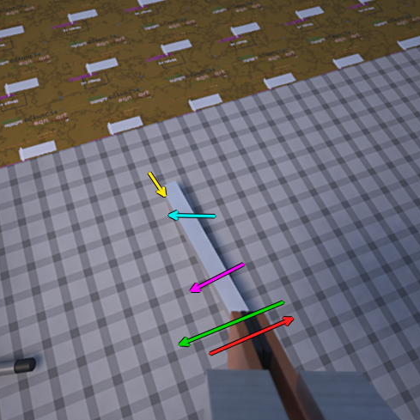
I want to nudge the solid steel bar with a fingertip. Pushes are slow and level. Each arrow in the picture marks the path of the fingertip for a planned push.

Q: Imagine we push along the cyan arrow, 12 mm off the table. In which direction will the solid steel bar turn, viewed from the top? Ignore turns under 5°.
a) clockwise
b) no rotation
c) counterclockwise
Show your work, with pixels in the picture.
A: The push goes from [214, 216] to [169, 215].
In the picture, it goes mostly left.
The center of mass is at [208, 259].
The push's line passes above the center of mass.
Pushing left, above the center of mass, turns it counterclockwise.
Answer: c
